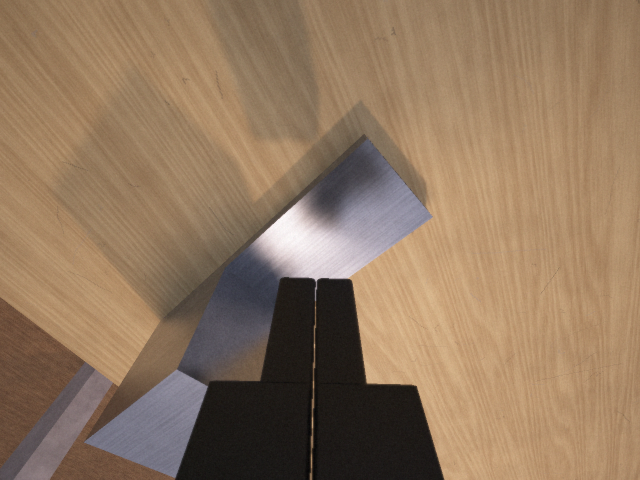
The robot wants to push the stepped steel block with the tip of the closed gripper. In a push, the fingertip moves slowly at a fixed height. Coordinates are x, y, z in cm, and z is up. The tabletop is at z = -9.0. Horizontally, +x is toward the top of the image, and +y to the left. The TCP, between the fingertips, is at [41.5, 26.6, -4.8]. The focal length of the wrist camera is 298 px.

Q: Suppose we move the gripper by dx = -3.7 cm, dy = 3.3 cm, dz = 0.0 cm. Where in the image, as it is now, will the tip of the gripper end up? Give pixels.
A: [240, 359]

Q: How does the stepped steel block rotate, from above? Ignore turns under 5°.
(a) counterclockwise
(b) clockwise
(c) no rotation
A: c

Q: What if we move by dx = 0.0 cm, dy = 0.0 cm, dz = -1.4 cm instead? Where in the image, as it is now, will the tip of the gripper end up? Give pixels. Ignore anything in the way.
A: [316, 271]

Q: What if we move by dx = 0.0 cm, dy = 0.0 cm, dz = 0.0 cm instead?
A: [315, 293]
